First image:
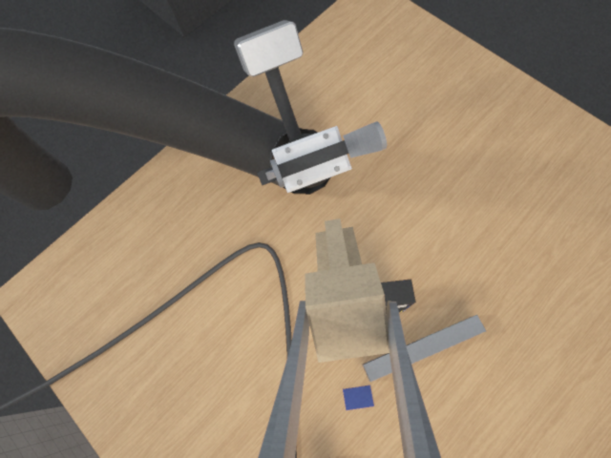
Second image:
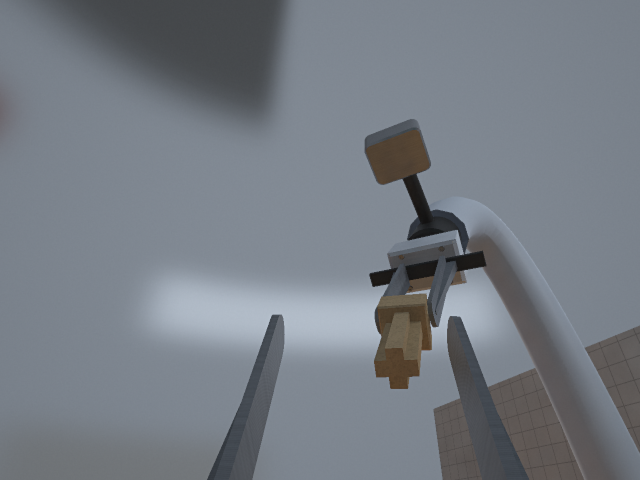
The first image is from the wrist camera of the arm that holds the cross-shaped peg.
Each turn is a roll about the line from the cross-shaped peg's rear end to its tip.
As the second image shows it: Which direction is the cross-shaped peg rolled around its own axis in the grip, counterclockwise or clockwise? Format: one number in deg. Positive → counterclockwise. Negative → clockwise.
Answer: -7

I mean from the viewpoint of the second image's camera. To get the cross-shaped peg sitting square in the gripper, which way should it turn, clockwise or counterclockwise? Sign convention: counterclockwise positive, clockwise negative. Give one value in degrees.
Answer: 7

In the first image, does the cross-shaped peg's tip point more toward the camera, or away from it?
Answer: away

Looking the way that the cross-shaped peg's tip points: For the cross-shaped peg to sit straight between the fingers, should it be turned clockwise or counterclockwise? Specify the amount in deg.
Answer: clockwise, 7°

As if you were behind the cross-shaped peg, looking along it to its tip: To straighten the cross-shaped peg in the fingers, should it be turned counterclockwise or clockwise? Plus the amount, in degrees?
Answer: clockwise, 7°
